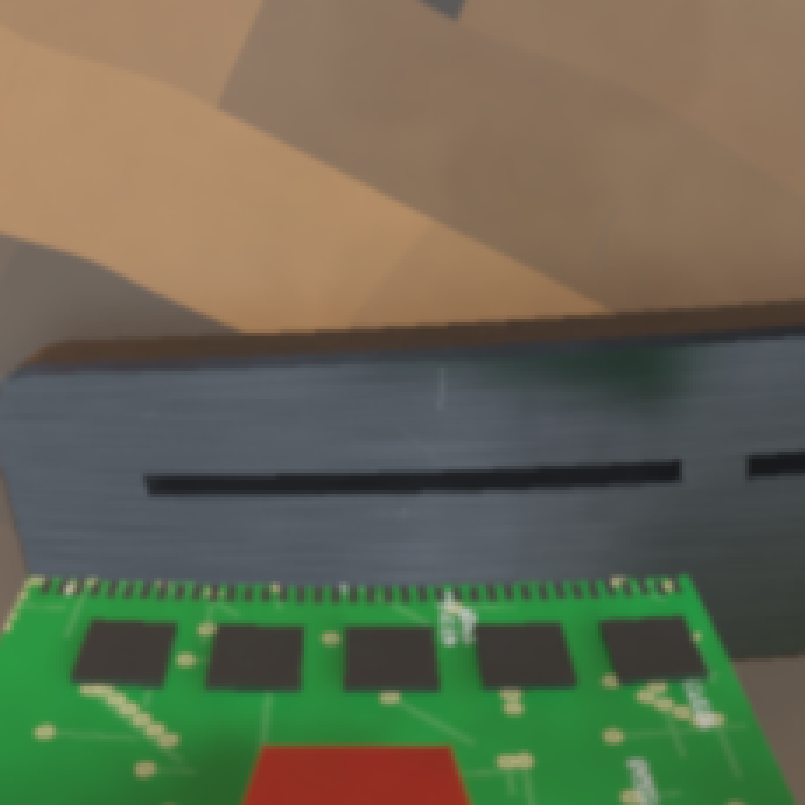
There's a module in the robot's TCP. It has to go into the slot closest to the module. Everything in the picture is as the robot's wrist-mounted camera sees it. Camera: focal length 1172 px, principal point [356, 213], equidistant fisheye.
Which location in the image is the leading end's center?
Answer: [359, 590]
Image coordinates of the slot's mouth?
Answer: [399, 483]
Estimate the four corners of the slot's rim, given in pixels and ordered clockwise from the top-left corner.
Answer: [142, 475], [679, 461], [680, 482], [146, 495]
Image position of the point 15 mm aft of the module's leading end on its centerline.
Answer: [359, 664]
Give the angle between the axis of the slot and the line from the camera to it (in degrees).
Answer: 29.6
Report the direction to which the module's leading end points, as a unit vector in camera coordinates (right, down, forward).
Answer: [0.00, -0.23, 0.97]
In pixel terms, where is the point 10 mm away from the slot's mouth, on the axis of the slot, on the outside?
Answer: [386, 517]
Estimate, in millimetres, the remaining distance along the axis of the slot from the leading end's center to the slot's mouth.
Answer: 34.6 mm
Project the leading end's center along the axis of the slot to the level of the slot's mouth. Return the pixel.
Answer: [409, 461]
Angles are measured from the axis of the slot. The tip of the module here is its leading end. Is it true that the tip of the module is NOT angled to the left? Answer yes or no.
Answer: no
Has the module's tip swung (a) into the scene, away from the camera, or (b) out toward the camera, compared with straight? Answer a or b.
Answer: a
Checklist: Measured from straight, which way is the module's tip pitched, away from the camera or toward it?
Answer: The tip is pitched 5.0° away from the camera.
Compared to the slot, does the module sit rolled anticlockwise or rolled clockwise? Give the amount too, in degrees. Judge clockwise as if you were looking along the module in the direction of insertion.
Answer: 7.4° clockwise
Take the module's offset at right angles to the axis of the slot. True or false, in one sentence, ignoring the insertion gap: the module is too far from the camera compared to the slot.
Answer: False, it is not too far from the camera.
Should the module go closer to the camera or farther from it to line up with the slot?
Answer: Farther
